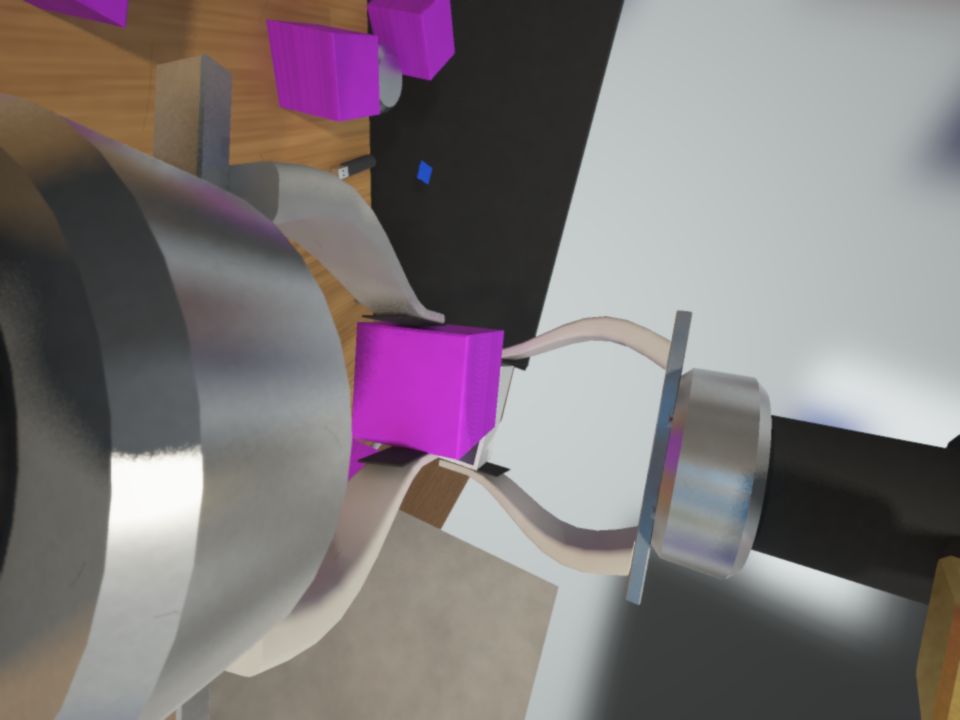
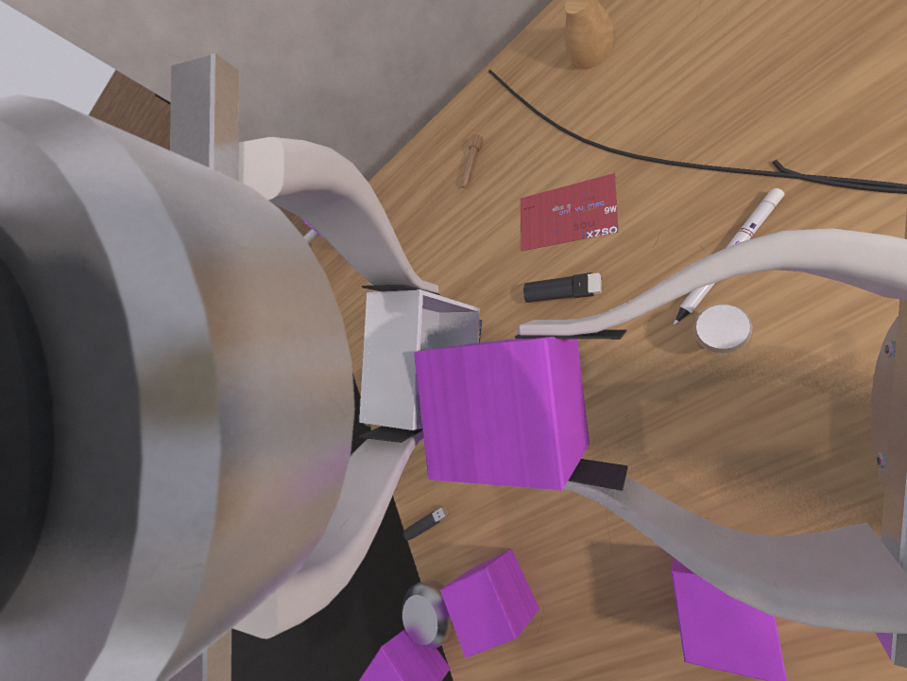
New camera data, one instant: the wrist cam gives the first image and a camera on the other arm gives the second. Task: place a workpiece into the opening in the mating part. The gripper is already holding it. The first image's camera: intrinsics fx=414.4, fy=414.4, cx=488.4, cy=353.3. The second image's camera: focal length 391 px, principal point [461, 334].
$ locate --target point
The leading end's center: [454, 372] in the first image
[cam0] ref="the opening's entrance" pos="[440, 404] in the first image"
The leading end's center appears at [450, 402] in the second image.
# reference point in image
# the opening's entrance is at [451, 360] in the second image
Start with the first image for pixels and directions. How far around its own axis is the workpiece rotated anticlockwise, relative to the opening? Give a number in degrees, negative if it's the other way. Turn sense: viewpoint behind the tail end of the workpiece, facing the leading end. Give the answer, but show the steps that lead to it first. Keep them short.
Across its leading end, its midline runs from [451, 416] to [458, 327]
Matched to the opening, that would run from [445, 415] to [463, 328]
So it's rolled about 7° anticlockwise
=> 7
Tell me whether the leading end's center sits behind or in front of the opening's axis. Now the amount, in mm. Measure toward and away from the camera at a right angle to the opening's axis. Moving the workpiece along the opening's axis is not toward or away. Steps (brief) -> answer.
The first image: leading end at [454, 372], opening at [440, 404]
The second image: leading end at [450, 402], opening at [451, 360]
Let g be the gap along the axis, d the offset away from the first image's camera, and s the offset downward in the first image
s ≈ -14.0 mm
In the first image it looks -10.1 mm out along the axis: 0.39 g + 0.92 d + 0.08 s = -10.1
In the second image it looks 0.3 mm out along the axis: 0.87 g + 0.45 d - 0.2 s = 0.3
Solving: g = 2.8 mm, d = -10.9 mm
=> in front, 10.9 mm
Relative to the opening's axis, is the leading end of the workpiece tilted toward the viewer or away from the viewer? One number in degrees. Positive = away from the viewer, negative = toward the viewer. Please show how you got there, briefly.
If it were straight, the workpiece would be seen about 20° from end-on
It's seen about 23° from end-on
Its tail end leans 23 - 20 = 3° away from the viewer, so its leading end points toward the viewer
=> -3
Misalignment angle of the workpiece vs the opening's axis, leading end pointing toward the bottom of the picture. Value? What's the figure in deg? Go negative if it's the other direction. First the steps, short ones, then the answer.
Leading end at [454, 372]
30 mm back along its center line: [427, 382]
If it were straight, that would be at [429, 374]
The difference has a component of 7.3 px toward the bottom of the picture
At about 2.43 px/mm, that's 7.3 / 2.43 = 3.0 mm
Its tail end leans asin(3.0 / 30) = 6° that way, so its leading end points toward the top of the picture
=> -6
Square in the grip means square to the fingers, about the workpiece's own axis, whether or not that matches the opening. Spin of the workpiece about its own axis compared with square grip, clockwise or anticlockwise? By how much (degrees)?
clockwise, 6 degrees
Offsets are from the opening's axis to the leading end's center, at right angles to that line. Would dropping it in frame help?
Yes
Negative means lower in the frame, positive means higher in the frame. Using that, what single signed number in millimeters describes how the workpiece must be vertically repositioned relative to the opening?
-14.0 mm
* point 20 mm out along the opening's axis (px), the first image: [423, 408]
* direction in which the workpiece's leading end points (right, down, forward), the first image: [0.30, -0.09, 0.95]
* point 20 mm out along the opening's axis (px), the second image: [495, 362]
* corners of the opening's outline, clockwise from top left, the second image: [423, 295], [478, 311], [474, 412], [416, 424]
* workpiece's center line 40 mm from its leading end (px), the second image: [547, 400]
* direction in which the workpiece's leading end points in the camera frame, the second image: [-0.88, 0.11, 0.46]
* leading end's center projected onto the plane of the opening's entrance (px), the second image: [444, 402]
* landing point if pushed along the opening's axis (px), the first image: [456, 372]
